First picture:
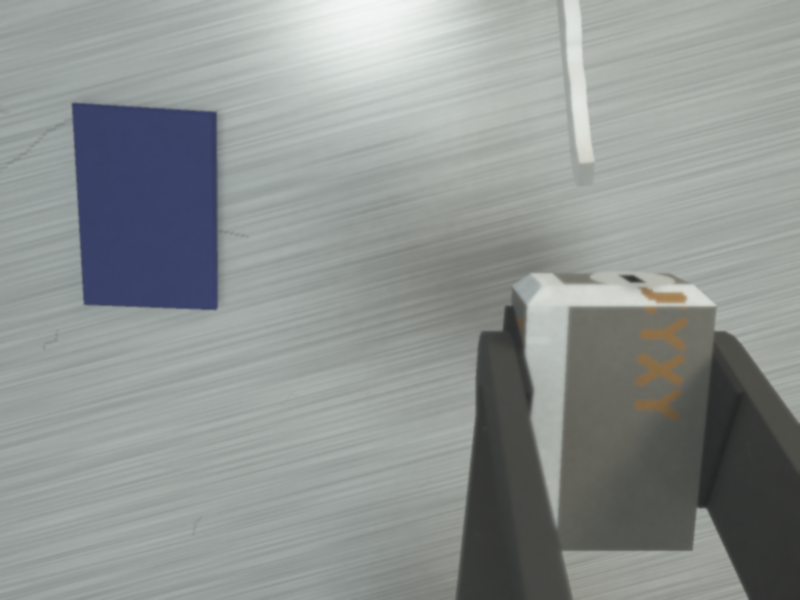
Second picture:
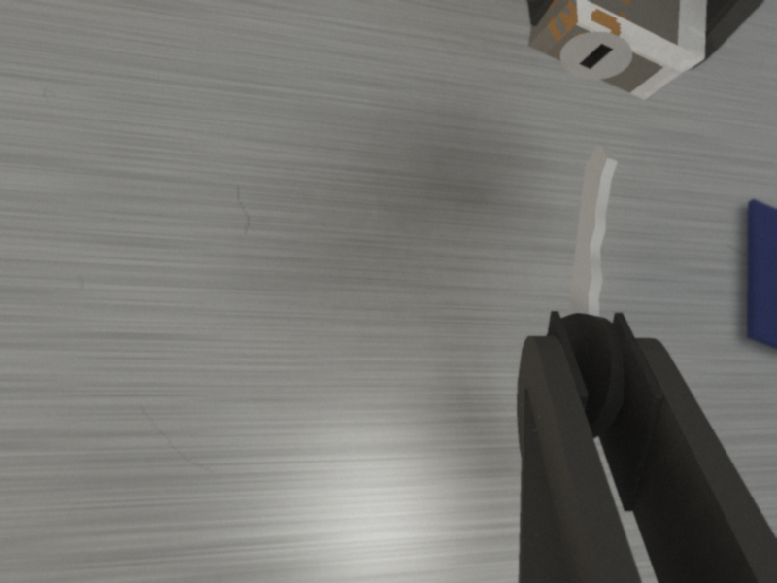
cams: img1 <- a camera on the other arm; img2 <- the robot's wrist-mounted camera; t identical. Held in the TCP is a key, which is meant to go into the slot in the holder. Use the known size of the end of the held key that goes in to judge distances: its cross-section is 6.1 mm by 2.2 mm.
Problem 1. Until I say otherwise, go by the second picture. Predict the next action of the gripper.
Swing the key's tail end 12° toward the camera, pivoting on its leading end. Move the key 2.7 mm left and 7.8 mm toward the camera. Then push it straight in.
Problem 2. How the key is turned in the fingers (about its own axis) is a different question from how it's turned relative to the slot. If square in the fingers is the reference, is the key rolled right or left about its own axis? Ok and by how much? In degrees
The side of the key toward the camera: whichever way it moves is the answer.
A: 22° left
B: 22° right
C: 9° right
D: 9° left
B
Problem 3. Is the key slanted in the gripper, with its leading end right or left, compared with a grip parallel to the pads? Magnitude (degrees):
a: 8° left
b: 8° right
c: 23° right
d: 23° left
b
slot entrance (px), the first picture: x=631, y=278
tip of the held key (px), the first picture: x=584, y=185
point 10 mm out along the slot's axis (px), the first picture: x=636, y=211
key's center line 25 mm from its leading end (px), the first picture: x=569, y=18
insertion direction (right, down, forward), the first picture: [0.00, 0.98, 0.22]
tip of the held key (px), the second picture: x=602, y=148
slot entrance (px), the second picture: x=595, y=56
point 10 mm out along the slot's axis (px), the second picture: x=590, y=103
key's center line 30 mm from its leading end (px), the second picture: x=584, y=315
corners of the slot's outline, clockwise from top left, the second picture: x=578, y=63, x=601, y=42, x=613, y=48, x=590, y=69
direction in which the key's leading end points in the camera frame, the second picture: [0.15, -0.98, 0.16]
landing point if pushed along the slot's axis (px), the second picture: x=608, y=85
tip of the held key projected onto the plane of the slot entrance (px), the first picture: x=579, y=272
